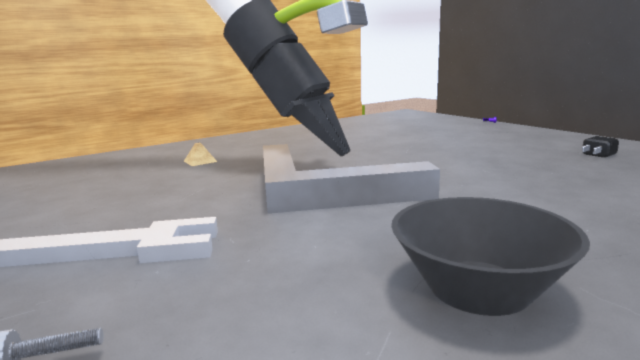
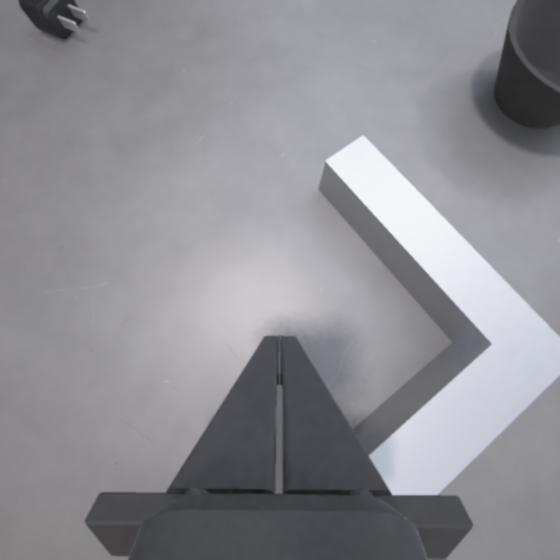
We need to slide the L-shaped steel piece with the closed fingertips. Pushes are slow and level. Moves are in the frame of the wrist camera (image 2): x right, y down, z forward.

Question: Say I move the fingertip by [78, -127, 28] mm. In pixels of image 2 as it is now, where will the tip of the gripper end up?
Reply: [404, 126]

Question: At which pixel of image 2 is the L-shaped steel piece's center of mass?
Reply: [417, 330]

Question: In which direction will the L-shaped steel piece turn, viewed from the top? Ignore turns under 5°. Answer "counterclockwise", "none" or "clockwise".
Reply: clockwise

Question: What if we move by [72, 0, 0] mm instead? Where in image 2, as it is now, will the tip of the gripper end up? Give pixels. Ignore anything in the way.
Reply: [420, 340]

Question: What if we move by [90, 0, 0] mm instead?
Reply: [455, 340]

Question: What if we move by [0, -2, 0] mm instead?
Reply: [280, 335]

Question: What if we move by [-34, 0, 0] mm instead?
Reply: [214, 340]

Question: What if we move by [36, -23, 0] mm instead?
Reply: [351, 294]
